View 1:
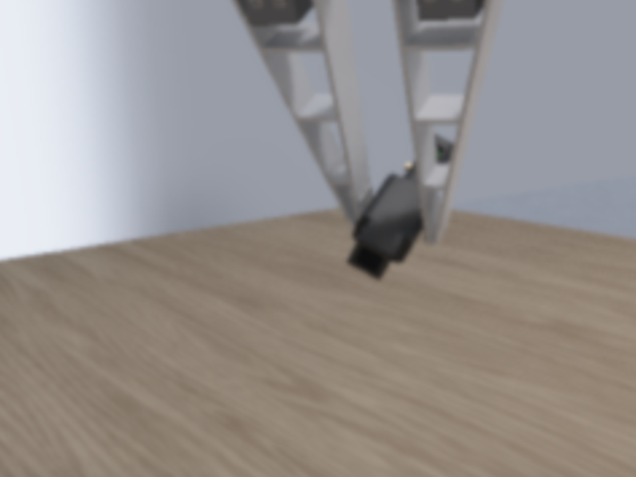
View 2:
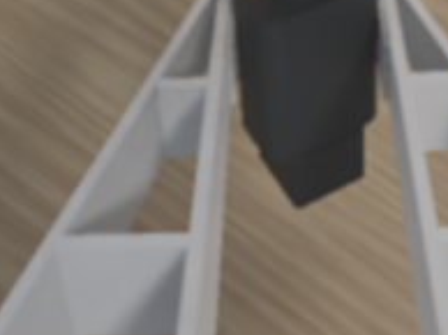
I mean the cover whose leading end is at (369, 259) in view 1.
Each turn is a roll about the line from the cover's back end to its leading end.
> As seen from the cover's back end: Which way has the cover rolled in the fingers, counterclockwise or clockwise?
counterclockwise
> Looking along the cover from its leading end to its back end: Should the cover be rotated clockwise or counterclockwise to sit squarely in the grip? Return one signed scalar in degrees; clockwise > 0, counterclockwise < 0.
-29.4
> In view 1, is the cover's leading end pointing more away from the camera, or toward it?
toward
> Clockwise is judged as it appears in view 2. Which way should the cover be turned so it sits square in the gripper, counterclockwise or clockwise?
clockwise
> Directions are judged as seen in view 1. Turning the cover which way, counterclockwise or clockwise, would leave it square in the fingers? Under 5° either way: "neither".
counterclockwise
